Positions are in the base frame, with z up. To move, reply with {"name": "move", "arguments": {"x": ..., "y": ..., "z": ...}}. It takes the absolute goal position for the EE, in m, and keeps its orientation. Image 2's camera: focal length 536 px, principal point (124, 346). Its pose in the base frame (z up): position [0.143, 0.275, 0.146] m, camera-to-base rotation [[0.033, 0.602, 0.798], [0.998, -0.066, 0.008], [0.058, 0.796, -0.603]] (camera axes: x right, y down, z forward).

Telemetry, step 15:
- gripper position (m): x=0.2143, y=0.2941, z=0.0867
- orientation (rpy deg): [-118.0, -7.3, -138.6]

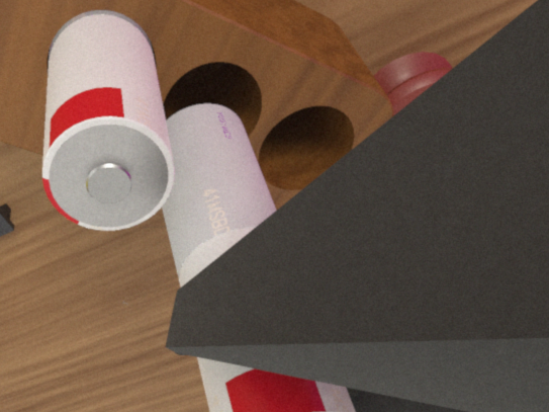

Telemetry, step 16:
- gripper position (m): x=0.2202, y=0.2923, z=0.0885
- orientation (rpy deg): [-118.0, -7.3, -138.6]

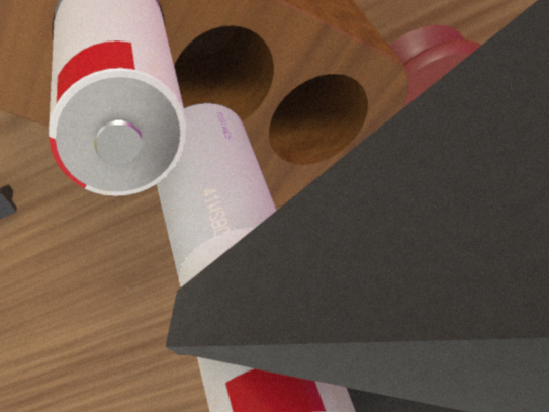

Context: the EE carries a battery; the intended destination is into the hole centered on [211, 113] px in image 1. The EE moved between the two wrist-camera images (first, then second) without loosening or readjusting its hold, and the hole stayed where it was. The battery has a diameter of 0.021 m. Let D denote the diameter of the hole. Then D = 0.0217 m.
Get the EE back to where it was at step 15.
{"name": "move", "arguments": {"x": 0.2143, "y": 0.2941, "z": 0.0867}}
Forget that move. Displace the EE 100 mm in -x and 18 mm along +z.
{"name": "move", "arguments": {"x": 0.1202, "y": 0.2923, "z": 0.1065}}
